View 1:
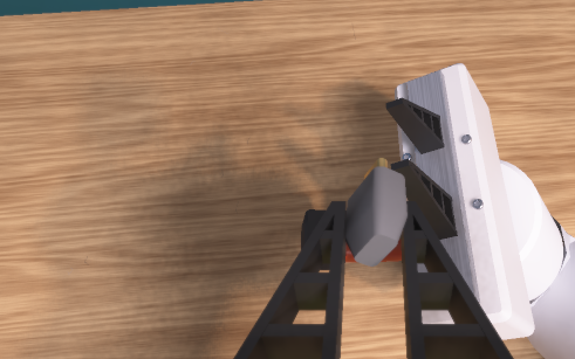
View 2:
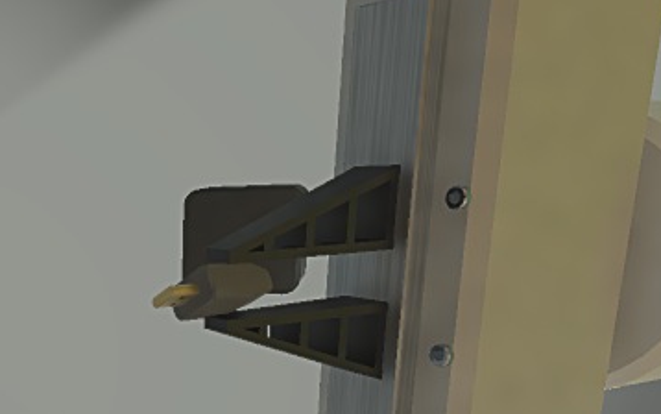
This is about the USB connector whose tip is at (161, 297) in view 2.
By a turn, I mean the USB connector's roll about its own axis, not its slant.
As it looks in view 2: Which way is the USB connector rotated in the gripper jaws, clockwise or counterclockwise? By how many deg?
Counterclockwise, 30°
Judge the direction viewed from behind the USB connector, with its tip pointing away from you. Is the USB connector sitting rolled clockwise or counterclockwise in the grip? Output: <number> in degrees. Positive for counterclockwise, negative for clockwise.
-30
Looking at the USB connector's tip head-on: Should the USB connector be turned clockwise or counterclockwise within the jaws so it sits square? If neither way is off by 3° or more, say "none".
Clockwise
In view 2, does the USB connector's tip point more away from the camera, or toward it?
Toward
